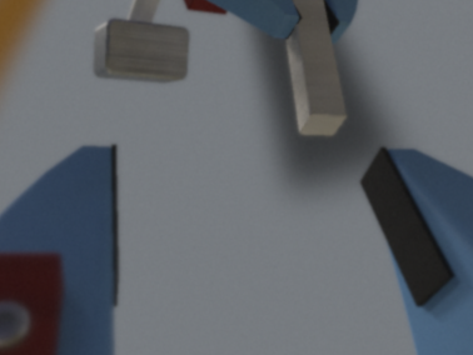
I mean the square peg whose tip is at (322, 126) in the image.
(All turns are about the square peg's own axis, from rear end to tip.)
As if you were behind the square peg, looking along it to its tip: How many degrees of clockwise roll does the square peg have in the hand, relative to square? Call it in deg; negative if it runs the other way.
18

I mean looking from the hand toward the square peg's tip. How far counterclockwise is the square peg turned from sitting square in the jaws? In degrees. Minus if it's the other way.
-18

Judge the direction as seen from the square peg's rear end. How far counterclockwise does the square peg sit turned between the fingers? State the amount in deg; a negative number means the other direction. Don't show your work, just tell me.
-18
